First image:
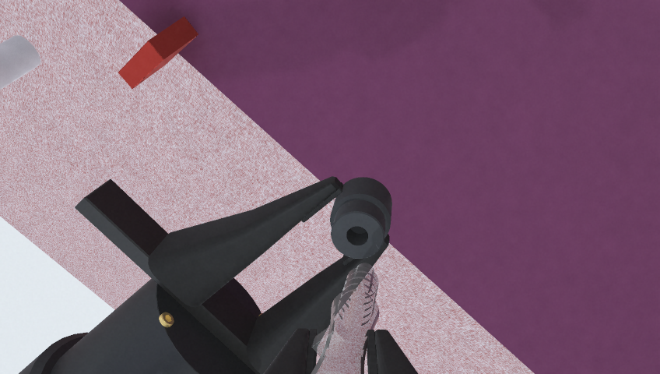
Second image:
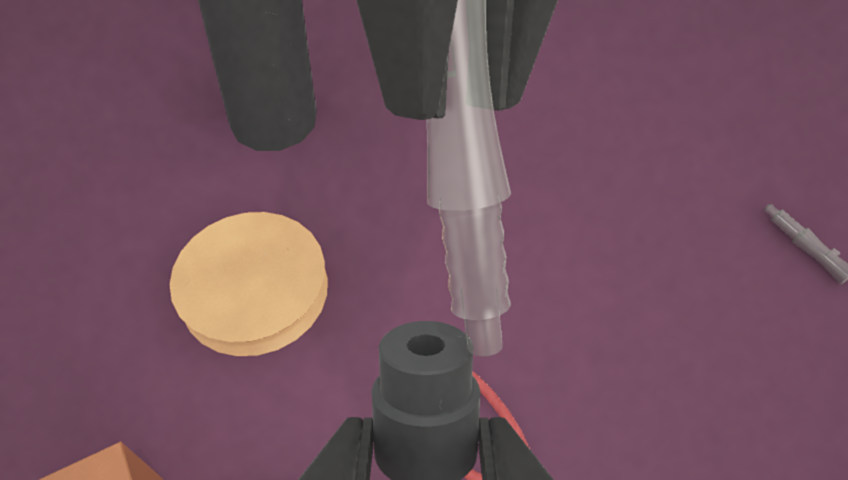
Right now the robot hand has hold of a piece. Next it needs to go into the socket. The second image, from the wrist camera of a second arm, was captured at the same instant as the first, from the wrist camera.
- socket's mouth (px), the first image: (357, 236)
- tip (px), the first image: (365, 271)
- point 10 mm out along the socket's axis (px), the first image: (354, 253)
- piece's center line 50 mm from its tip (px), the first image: (341, 367)
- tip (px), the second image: (485, 347)
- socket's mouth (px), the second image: (425, 344)
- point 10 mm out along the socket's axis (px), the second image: (425, 292)
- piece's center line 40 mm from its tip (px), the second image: (457, 95)
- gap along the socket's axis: 2.6 mm
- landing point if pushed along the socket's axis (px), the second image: (484, 361)
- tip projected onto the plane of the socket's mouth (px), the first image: (365, 266)

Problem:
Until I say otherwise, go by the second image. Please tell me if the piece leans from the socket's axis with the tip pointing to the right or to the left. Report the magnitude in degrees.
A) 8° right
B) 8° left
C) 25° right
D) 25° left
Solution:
A

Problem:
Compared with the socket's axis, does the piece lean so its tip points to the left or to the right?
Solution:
right

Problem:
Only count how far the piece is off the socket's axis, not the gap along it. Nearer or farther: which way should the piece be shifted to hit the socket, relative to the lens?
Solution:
Farther

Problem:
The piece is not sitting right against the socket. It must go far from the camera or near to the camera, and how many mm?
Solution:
Far from the camera, by 4.4 mm.

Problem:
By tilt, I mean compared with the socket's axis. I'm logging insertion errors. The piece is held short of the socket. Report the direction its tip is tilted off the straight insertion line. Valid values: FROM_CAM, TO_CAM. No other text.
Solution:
TO_CAM

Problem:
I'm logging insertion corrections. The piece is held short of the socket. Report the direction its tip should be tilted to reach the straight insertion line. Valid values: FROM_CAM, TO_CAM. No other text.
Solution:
FROM_CAM

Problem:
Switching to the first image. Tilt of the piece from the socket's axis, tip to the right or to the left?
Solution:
right

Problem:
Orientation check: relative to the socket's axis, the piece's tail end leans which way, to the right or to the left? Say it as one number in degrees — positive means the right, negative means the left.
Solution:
-3
